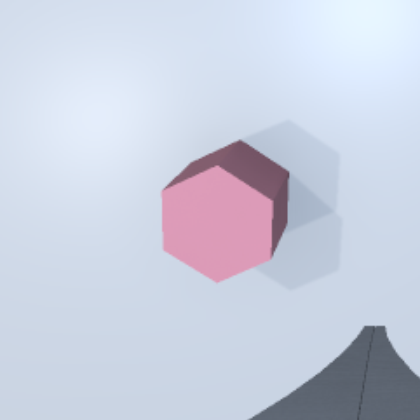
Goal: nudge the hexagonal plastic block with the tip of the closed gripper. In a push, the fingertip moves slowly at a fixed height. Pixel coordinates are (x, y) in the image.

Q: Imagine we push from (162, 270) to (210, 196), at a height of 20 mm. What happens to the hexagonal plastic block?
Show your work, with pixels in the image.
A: In the image, it goes mostly up.
The center of mass is at (229, 208).
The push's line passes left of the center of mass.
Pushing up, left of the center of mass, turns it clockwise.
Answer: It slides, and turns clockwise by about 50° (seen from above).
